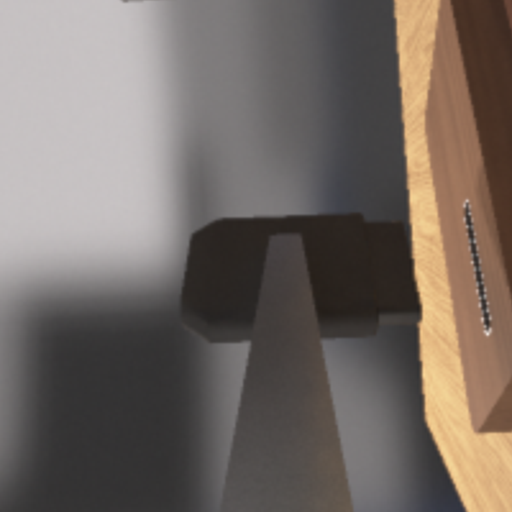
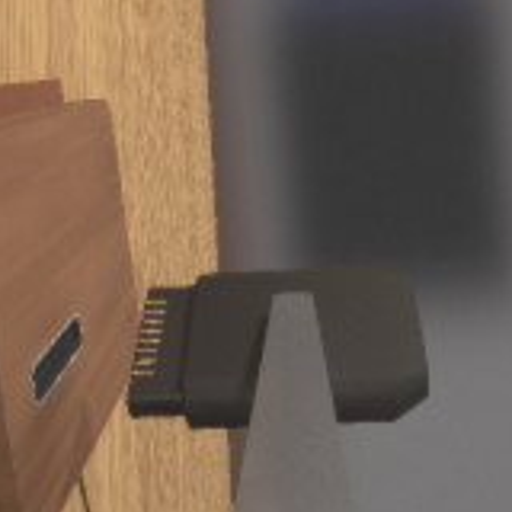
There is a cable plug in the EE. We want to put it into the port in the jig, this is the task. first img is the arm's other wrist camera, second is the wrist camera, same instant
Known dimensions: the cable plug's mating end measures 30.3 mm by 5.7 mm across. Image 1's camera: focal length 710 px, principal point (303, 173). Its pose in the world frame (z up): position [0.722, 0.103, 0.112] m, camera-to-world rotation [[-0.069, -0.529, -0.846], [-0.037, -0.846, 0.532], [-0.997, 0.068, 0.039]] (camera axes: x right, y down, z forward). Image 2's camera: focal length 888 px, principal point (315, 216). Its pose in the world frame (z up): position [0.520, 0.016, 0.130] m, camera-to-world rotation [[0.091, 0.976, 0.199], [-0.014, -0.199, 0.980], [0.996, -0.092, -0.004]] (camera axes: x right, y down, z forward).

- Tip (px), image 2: (140, 348)
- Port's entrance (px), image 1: (476, 264)
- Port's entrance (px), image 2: (59, 356)
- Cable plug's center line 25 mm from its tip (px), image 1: (301, 273)
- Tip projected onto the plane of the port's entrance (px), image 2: (59, 356)
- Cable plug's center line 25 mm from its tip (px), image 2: (278, 343)
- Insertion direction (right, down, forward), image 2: [-1.00, 0.09, 0.00]
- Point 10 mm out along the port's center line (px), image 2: (114, 350)
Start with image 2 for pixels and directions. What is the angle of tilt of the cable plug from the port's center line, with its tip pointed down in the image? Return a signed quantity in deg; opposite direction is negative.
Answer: -2.9
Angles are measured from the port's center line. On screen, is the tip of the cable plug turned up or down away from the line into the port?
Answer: up
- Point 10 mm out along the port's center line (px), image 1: (432, 267)
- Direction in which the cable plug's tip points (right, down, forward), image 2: [-1.00, 0.04, -0.01]
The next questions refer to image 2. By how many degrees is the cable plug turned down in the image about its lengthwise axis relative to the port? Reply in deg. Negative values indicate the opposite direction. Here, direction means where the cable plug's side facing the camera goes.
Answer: 23.2
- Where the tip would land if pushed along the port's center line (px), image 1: (476, 264)
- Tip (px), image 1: (411, 268)
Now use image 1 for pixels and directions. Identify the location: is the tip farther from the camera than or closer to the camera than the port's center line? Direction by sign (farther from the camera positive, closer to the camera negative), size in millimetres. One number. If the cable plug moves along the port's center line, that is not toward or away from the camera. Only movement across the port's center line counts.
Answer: 0.0
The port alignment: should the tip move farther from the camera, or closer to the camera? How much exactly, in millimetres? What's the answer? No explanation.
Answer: 0.0 mm
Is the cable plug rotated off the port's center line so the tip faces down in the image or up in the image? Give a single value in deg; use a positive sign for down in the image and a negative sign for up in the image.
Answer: 1.2
